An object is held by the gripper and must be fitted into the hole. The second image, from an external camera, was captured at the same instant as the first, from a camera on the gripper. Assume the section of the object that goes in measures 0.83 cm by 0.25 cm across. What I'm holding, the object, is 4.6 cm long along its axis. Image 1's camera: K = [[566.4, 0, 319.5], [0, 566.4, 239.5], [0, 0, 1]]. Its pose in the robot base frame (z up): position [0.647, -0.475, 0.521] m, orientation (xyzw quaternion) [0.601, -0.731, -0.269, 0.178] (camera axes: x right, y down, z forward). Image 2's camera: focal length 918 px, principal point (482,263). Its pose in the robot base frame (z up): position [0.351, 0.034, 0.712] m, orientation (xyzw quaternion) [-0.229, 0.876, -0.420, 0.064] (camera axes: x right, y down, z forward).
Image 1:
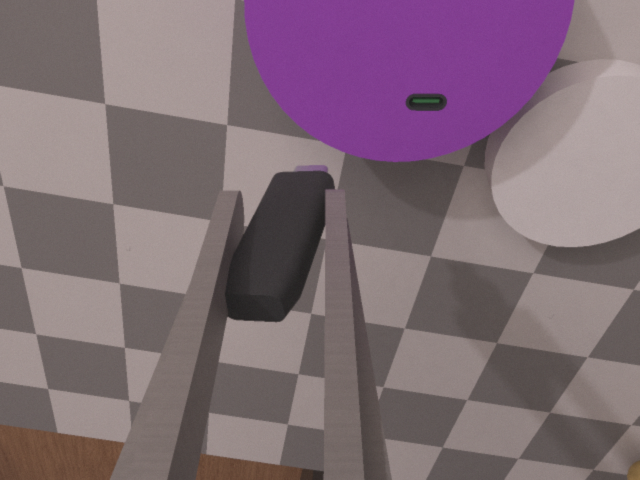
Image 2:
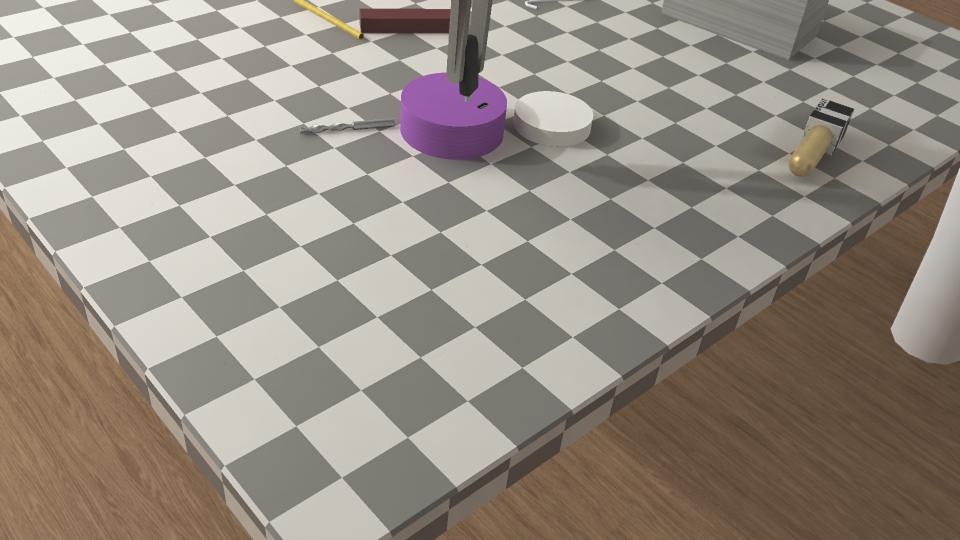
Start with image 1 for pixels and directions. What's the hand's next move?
Swing the object's back end 9° right, pivoting on its tip. Roll it 8° clockwise, as seen from its back end. Shift the object 28.2 mm right and 6.8 mm to the near side. Then push it straight in.
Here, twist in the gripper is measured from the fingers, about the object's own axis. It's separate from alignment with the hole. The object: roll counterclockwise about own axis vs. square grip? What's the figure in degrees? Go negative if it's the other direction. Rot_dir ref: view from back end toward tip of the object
9
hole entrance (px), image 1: (426,102)
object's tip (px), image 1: (311,169)
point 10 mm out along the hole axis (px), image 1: (429,119)
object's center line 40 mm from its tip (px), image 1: (262,284)
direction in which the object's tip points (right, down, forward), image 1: [0.21, -0.62, 0.75]
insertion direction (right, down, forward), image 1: [0.06, -0.61, 0.79]
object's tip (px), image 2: (468,98)
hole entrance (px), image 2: (482,105)
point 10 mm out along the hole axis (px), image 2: (483,93)
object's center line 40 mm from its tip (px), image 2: (468,48)
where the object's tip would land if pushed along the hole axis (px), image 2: (466,124)
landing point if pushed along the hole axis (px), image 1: (317,130)
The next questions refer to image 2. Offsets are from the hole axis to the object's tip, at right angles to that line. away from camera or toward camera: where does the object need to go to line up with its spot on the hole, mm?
away from camera, 27.3 mm
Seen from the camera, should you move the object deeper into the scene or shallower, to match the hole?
Deeper
